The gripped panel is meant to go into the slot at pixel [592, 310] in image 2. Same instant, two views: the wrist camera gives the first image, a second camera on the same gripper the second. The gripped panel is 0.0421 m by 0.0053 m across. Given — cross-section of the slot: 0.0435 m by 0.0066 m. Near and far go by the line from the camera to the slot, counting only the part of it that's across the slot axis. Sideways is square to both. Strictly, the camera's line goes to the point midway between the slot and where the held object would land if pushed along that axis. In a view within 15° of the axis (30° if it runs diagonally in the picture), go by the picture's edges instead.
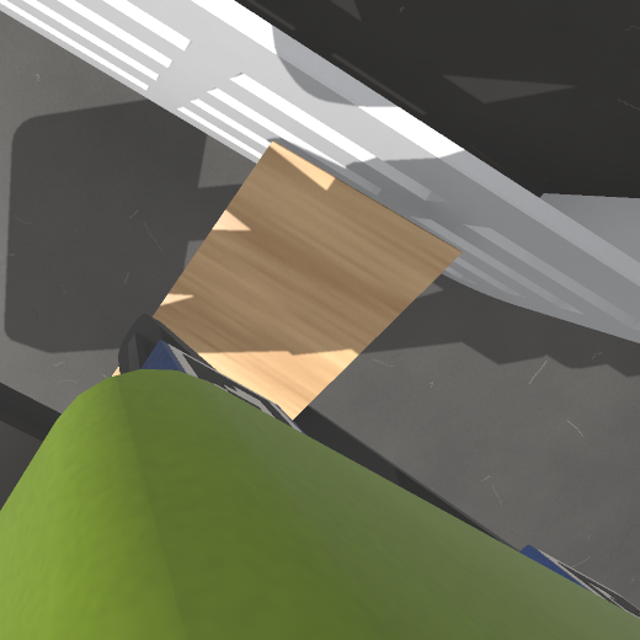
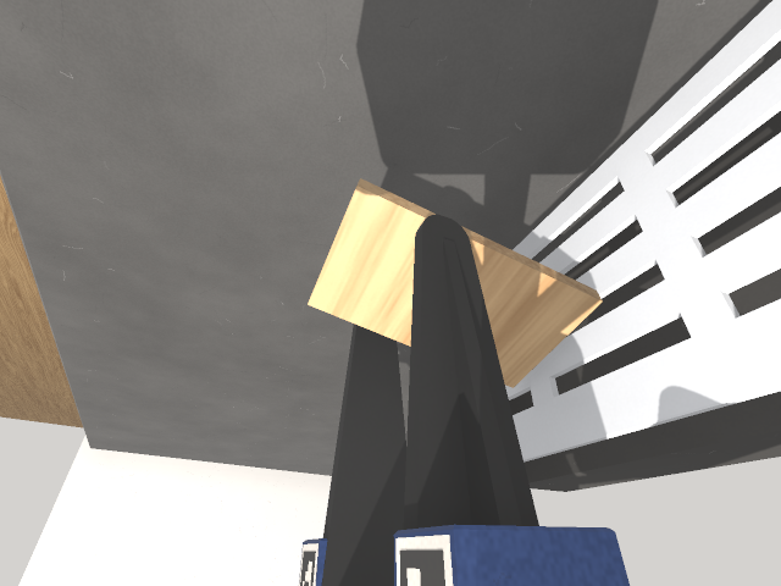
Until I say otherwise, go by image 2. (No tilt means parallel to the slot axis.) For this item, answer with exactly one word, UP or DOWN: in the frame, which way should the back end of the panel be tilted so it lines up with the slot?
DOWN
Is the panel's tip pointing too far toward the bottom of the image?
Yes
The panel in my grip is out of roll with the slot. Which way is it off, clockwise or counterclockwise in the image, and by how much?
Counterclockwise, by 16.2°.
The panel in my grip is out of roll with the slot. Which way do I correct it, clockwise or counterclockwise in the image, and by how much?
Clockwise, by 16.2°.
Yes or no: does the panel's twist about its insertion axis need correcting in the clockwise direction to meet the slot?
Yes
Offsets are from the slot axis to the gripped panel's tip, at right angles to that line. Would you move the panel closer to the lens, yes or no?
Yes
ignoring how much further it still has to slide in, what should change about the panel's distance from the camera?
make it closer
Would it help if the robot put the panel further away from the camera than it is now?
No
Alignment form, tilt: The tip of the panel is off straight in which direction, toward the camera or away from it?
The tip is off straight by 8.1° toward the camera.
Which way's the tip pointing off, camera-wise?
Toward the camera.
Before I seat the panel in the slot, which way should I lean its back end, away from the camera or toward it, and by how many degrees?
Toward the camera, by 8.1 degrees.
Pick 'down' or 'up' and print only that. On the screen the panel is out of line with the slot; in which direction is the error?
down
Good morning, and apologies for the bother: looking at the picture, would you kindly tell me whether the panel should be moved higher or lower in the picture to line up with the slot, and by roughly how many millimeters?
Higher, by 12.7 mm
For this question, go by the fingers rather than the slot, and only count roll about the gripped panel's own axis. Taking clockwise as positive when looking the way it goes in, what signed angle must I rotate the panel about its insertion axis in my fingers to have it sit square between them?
15.8°
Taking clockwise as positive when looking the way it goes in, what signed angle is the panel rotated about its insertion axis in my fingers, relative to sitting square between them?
-15.8°
